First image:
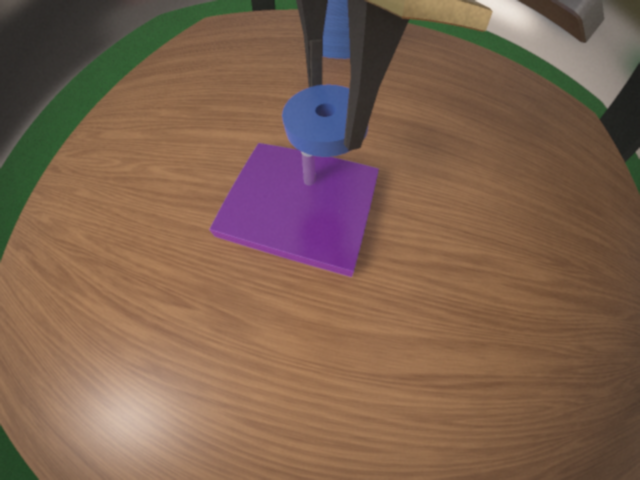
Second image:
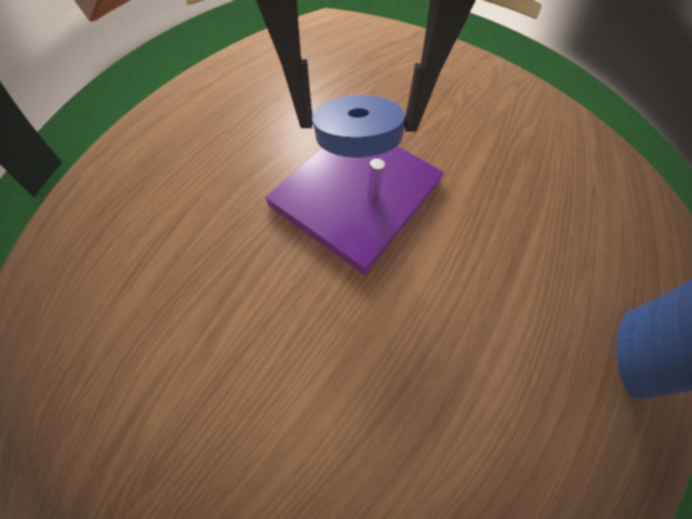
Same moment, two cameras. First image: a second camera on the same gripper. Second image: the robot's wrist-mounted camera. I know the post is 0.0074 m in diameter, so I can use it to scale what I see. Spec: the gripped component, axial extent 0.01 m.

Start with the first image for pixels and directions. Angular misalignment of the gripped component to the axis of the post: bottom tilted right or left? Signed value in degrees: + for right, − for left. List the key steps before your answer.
Bottom at (326, 125)
10 mm back along its center line: (325, 110)
If it were straight, that would be at (327, 108)
The difference has a component of 1.9 px left
At about 2.29 px/mm, that's 1.9 / 2.29 = 0.8 mm
Its top leans asin(0.8 / 10) = 5° that way, so its bottom points right
Answer: 5
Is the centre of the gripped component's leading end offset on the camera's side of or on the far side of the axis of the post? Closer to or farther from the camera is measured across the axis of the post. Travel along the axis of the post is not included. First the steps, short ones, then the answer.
The first image: bottom at (326, 125), post at (308, 151)
The second image: bottom at (359, 132), post at (377, 163)
Let g be the gap along the axis, d the offset away from the first image's camera, and s the offset to the right in the first image
s ≈ 9.6 mm
In the first image it looks 12.3 mm out along the axis: 0.71 g + 0.71 d - 0.03 s = 12.3
In the second image it looks -9.5 mm across the axis (right is positive): 0.98 d - 0.2 s = -9.5
Solving: g = 25.5 mm, d = -7.7 mm
Answer: camera's side
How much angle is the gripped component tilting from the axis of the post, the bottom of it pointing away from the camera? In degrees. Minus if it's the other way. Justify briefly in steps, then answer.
Bottom at (326, 125)
10 mm back along its center line: (325, 110)
If it were straight, that would be at (327, 108)
The difference has a component of 1.4 px towards the camera
At about 1.28 px/mm, that's 1.4 / 1.28 = 1.1 mm
Its top leans asin(1.1 / 10) = 6° that way, so its bottom points away from the camera
Answer: 6
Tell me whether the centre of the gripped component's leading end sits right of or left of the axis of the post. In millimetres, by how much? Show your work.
Bottom at (326, 125), post at (308, 151)
Gap along the axis ≈ 25.7 mm
Pushed straight on, it lands at (325, 161)
Its miss has a component of 17.4 px right
Scale that way ≈ 1.82 px/mm
Offset = 17.4 / 1.82 = 9.6 mm
Answer: 9.6 mm right
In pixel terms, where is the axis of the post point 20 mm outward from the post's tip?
(307, 124)
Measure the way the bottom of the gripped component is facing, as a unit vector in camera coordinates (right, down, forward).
[0.08, 0.30, 0.95]
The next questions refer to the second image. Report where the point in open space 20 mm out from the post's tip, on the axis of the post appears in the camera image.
(381, 134)
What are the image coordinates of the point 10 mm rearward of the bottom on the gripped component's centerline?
(358, 113)
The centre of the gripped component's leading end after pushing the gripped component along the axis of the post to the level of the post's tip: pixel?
(357, 171)
